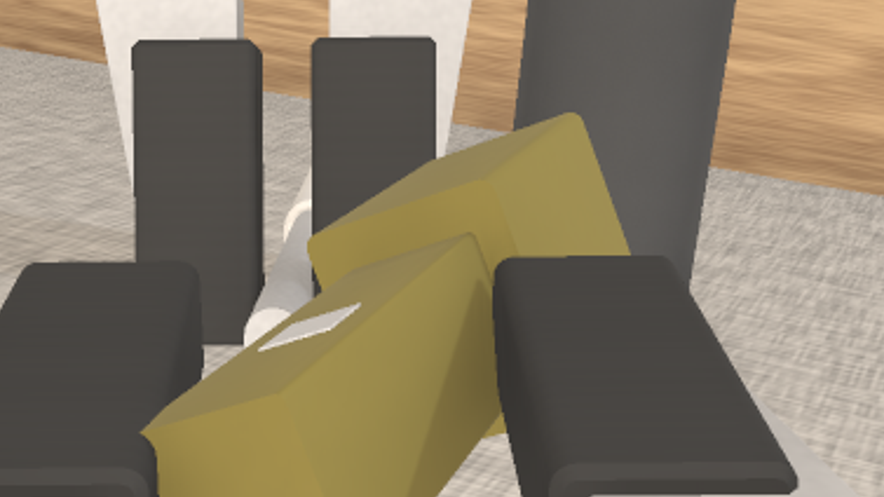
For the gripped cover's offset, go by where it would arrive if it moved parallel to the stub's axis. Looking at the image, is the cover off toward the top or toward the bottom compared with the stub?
It's off toward the top of the image.

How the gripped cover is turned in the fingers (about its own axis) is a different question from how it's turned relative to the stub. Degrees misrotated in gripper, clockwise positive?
-22°

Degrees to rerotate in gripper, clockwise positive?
+22°

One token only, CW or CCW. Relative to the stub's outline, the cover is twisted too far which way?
CCW

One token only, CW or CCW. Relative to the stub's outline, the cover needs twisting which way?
CW

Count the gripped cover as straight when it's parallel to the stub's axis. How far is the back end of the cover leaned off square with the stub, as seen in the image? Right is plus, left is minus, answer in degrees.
-18°

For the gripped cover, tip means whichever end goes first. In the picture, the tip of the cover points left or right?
right

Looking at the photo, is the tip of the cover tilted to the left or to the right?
To the right.

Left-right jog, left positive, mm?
18.9 mm

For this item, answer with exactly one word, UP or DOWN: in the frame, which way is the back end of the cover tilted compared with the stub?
DOWN

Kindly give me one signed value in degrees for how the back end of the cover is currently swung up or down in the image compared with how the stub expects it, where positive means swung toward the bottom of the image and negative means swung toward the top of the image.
+4°
